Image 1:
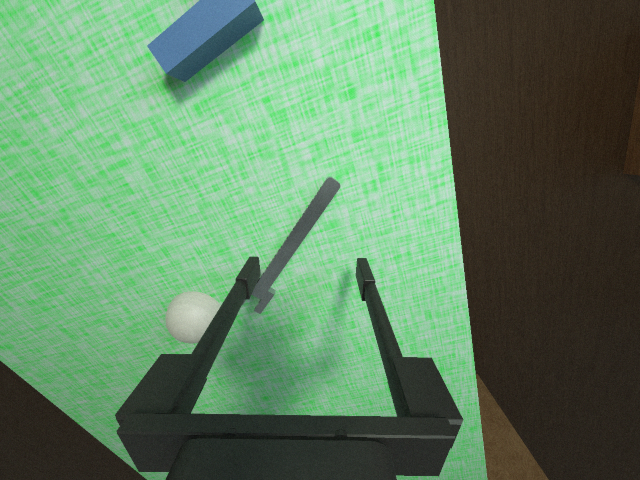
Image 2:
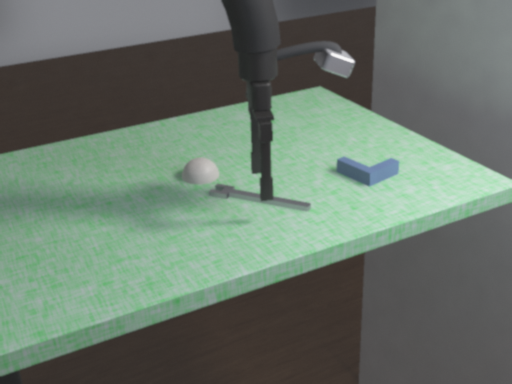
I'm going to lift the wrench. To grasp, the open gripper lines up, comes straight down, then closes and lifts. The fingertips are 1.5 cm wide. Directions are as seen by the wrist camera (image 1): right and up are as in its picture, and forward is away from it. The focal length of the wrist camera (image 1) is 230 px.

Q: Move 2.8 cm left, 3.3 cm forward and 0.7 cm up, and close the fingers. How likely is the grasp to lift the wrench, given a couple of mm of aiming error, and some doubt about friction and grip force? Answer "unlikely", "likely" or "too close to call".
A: likely
